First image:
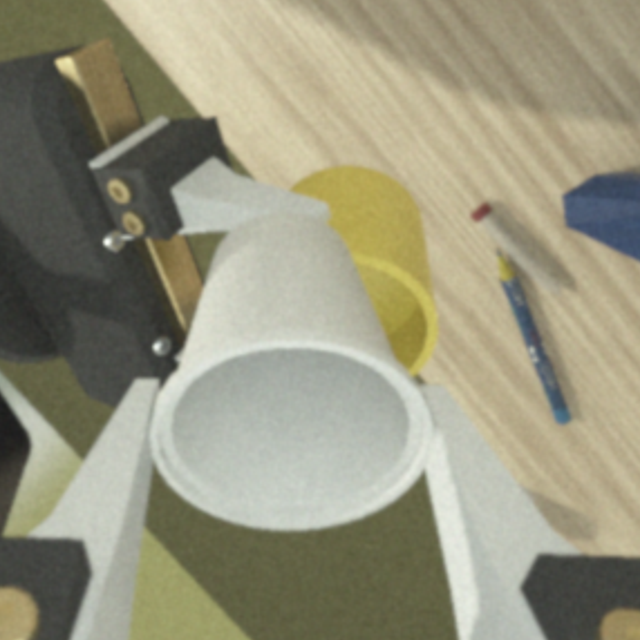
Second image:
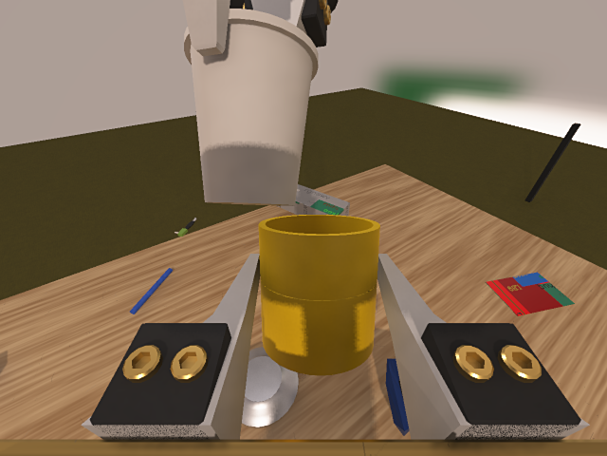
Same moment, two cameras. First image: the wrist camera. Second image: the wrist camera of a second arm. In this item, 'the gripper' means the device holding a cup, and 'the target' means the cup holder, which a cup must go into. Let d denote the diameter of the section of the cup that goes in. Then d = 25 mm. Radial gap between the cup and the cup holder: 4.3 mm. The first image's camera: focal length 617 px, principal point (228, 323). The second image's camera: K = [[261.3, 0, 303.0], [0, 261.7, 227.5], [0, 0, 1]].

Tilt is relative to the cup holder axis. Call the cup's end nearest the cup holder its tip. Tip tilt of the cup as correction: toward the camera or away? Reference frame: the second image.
As correction, the tip should be tilted 7.0° away from the camera.
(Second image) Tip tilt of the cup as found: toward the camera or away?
As found, the tip is tilted 7.0° toward the camera.
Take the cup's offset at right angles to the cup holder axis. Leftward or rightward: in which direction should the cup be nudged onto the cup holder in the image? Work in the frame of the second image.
Rightward
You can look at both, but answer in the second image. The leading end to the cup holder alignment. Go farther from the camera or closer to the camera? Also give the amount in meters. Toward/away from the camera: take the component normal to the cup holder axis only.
farther, 0.0053 m
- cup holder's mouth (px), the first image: (340, 332)
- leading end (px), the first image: (281, 274)
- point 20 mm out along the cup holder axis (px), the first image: (336, 403)
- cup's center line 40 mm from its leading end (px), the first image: (289, 446)
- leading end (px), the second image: (251, 204)
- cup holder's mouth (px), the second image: (318, 222)
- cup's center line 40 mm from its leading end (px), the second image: (254, 59)
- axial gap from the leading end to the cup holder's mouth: 0.0066 m
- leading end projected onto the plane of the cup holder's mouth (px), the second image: (252, 226)
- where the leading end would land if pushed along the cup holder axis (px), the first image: (285, 255)
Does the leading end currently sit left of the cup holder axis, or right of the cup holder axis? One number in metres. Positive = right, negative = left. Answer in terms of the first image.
-0.0121
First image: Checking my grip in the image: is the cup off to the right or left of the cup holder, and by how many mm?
Left, 12.1 mm
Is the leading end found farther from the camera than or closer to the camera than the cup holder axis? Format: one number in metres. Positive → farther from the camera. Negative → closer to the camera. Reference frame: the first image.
-0.0169
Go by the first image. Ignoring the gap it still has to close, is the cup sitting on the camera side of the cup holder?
Yes
